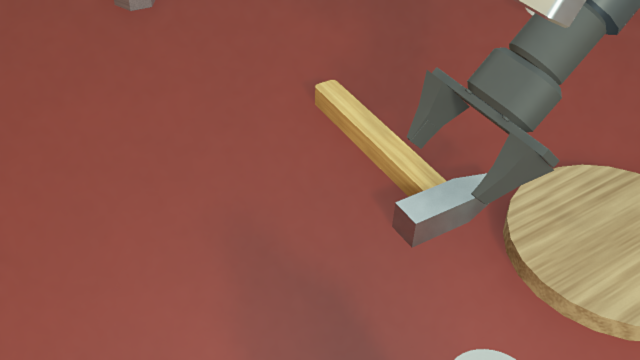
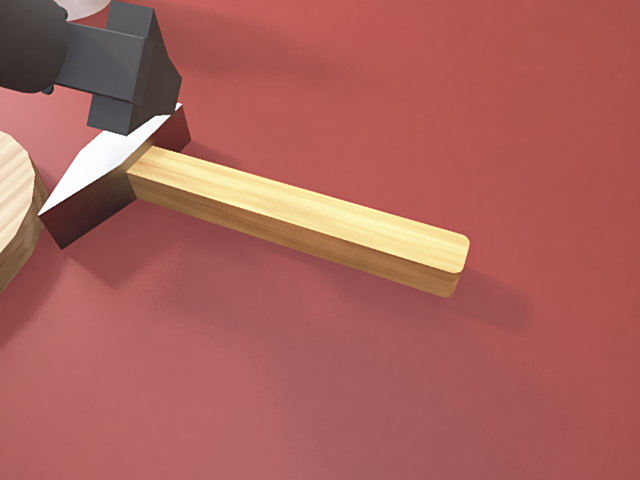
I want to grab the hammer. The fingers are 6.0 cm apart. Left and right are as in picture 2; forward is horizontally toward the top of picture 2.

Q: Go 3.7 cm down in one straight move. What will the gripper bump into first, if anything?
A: The hammer
